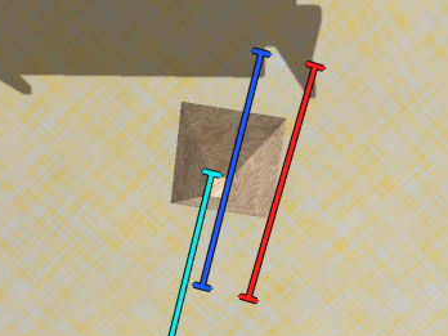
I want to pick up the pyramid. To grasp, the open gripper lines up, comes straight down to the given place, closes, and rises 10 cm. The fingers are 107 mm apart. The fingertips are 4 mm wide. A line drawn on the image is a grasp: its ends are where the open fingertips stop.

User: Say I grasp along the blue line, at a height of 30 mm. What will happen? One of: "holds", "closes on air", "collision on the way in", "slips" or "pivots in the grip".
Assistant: holds
